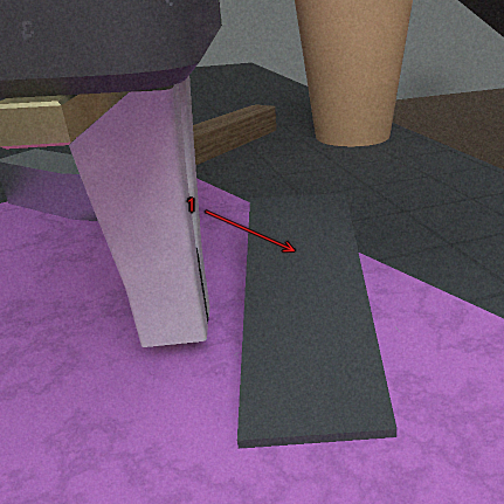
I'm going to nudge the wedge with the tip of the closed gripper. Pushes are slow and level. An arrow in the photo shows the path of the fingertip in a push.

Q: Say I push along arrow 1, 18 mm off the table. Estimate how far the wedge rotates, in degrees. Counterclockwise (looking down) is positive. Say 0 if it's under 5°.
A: -10
